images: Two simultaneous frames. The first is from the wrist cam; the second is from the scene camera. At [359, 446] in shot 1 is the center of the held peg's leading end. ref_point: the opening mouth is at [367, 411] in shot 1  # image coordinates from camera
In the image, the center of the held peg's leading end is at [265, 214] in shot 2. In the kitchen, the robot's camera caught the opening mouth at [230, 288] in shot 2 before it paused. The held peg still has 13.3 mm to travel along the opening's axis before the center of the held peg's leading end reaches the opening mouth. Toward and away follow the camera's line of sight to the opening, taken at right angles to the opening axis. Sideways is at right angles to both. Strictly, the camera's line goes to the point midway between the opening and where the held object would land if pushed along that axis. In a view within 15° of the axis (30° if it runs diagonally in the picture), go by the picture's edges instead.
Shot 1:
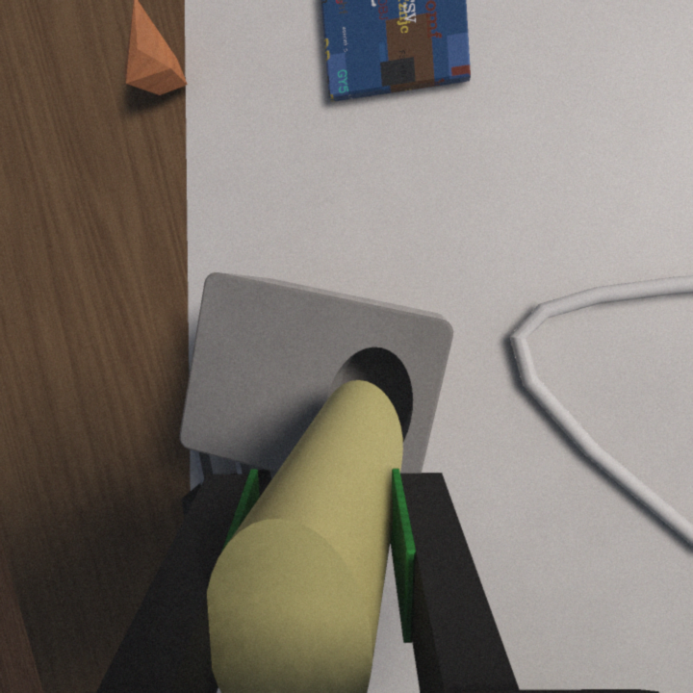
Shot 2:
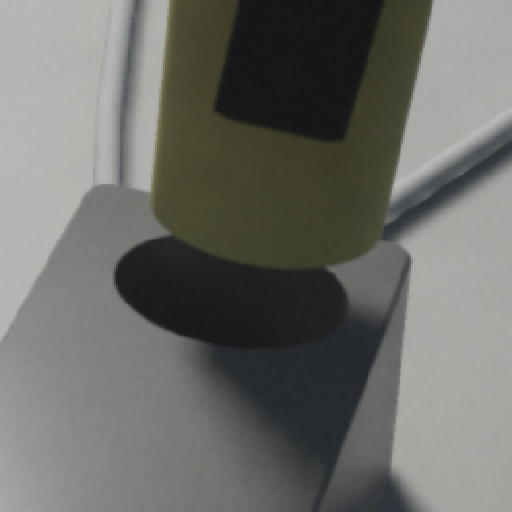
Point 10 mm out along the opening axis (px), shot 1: [362, 422]
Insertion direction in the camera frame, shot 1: [0.15, -0.10, 0.98]
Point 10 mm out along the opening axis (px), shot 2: [230, 230]
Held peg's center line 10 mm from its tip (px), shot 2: [275, 152]
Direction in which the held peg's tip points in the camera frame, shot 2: [-0.03, 0.68, 0.73]
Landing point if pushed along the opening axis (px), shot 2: [263, 293]
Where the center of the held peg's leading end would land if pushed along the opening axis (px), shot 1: [366, 429]
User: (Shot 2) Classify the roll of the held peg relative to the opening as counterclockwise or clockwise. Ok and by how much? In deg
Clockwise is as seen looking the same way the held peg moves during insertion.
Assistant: Counterclockwise, 11.1 deg
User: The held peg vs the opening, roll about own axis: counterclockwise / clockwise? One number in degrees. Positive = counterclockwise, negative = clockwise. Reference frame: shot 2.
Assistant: 11.1
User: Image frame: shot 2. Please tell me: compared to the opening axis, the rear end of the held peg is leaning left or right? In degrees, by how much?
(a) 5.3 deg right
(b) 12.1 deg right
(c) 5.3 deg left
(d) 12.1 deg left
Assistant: a
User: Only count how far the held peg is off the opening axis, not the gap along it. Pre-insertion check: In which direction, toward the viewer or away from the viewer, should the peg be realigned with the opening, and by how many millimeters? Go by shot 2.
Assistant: Away from the viewer, 0.7 mm
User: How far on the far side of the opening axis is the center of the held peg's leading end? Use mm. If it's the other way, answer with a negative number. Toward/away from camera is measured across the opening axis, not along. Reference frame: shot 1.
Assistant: 4.1
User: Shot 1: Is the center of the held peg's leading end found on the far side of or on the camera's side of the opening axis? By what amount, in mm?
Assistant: Far side, 4.1 mm
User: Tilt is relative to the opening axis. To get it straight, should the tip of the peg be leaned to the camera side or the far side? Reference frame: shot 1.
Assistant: Lean it 5.4° to the far side.
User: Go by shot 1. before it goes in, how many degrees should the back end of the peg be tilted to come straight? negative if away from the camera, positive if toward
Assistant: +5.4°
